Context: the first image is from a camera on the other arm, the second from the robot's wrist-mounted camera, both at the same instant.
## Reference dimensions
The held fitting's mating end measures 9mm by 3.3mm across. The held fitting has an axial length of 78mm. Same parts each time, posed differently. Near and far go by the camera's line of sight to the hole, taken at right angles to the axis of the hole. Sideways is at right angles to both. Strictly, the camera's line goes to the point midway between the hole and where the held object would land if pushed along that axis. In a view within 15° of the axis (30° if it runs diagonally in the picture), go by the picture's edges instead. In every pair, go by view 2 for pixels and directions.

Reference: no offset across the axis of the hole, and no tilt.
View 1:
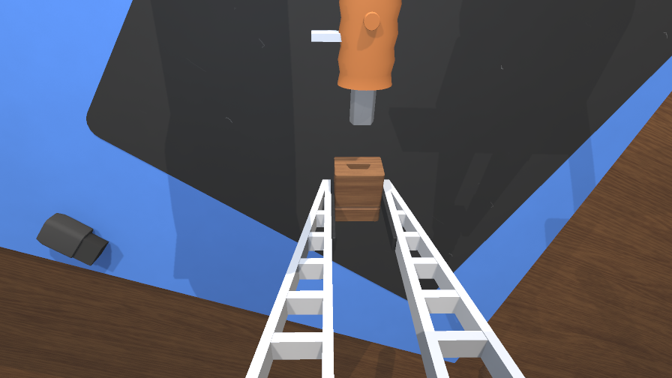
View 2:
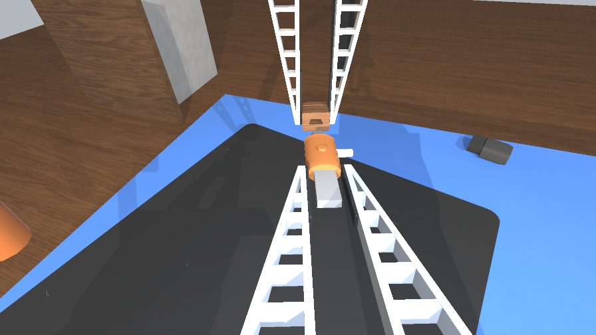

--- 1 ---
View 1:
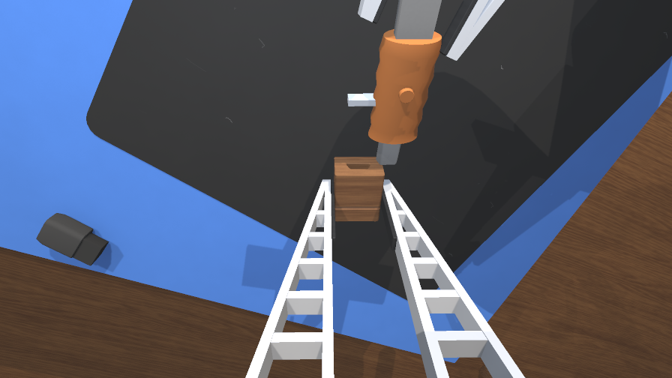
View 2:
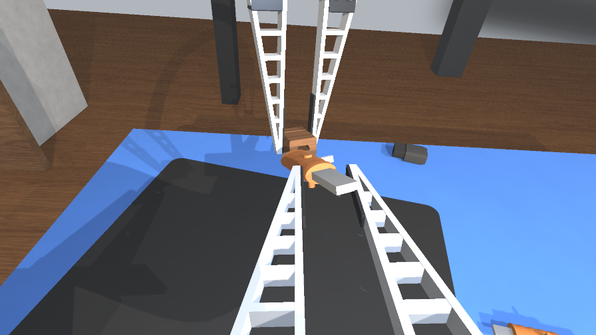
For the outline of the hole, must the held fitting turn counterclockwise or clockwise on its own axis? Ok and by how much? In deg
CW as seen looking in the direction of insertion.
Clockwise, 2°
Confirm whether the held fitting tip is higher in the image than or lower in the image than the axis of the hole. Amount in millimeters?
Lower, 10.3 mm
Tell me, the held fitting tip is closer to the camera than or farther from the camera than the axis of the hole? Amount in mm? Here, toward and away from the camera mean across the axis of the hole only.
Closer, 6.2 mm

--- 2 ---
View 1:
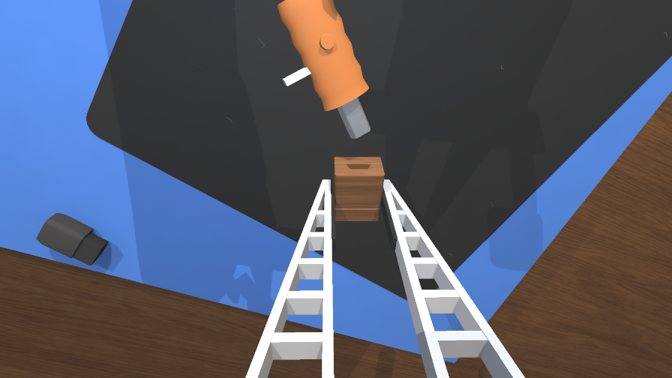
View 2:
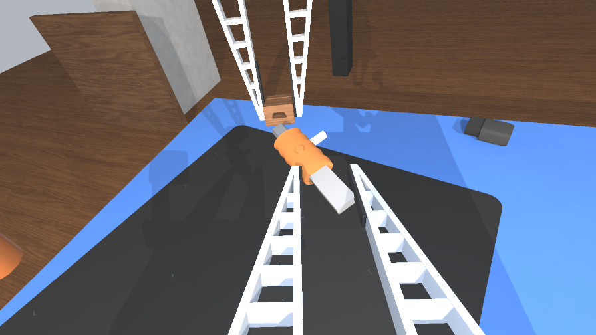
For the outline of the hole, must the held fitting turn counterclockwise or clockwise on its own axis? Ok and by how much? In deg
Clockwise, 19°
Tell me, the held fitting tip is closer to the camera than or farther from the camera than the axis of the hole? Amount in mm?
Farther, 3.4 mm

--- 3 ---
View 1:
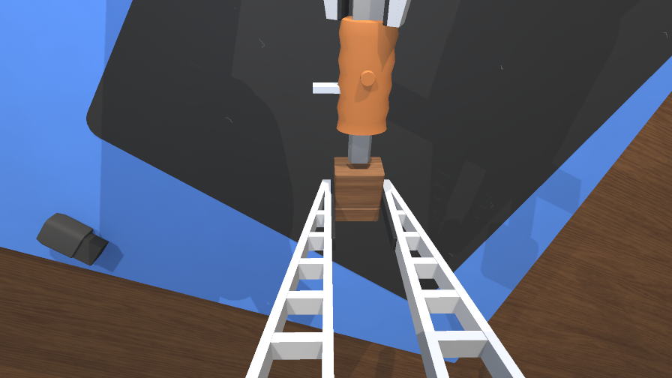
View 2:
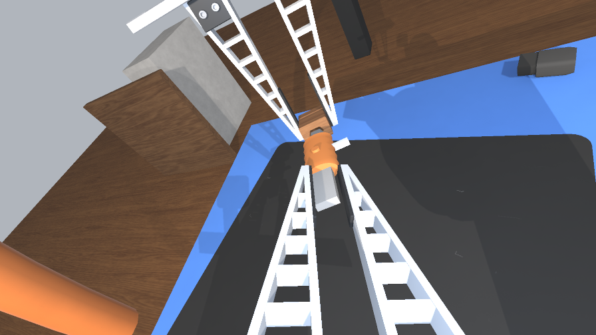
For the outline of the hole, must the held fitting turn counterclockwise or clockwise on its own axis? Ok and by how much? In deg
0°
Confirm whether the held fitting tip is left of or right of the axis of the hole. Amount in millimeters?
0.0 mm
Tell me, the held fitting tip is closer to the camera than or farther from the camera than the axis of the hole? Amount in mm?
Closer, 0.1 mm

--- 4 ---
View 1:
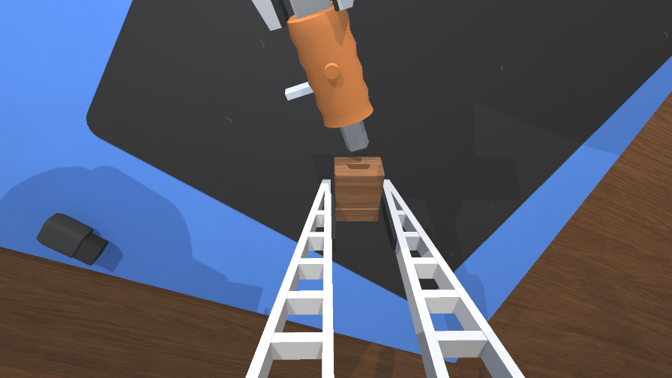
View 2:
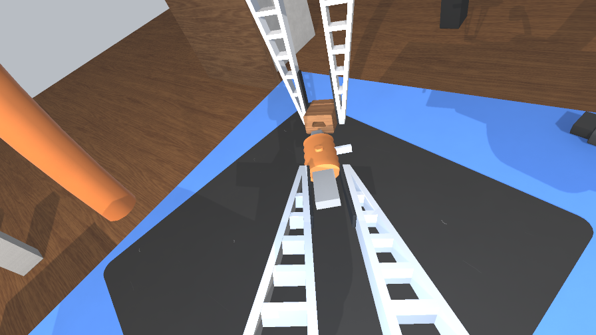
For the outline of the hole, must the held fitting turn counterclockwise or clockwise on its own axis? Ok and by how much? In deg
Clockwise, 1°
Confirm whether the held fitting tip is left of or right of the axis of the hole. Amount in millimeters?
Right, 1.2 mm
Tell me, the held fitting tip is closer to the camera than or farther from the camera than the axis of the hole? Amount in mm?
Farther, 1.2 mm

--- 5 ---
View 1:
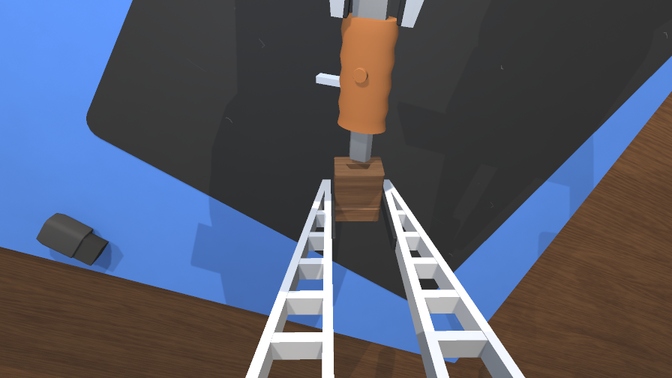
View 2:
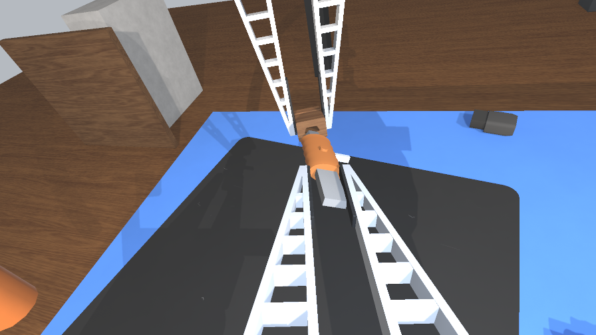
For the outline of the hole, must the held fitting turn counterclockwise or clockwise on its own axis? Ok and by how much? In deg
Counterclockwise, 24°
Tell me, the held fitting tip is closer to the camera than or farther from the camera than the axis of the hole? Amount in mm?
Farther, 1.4 mm
